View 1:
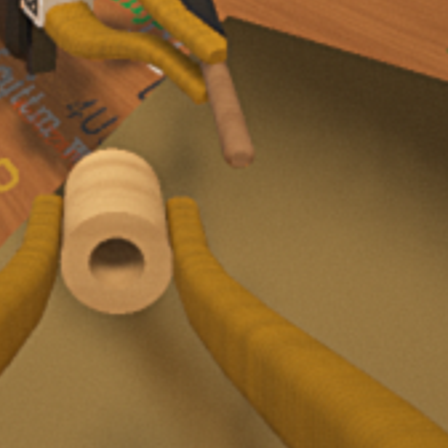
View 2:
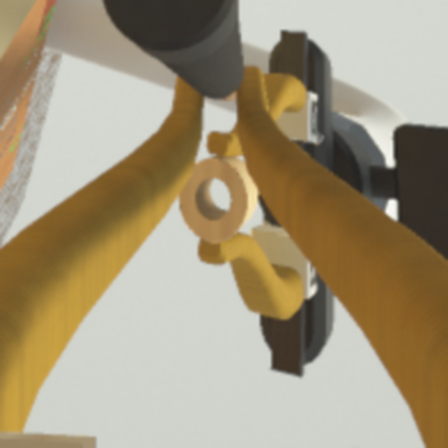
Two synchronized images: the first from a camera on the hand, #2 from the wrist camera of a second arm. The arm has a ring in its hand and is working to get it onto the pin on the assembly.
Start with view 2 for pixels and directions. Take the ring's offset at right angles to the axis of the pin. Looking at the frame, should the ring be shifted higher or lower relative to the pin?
Higher

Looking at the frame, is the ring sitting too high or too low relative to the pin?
Too low

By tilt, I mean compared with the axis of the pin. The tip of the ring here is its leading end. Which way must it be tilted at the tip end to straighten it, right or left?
right

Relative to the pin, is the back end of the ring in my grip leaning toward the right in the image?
Yes

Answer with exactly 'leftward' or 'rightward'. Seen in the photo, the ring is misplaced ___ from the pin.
leftward

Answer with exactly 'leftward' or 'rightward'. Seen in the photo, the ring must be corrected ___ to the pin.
rightward

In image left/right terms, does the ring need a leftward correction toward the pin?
No
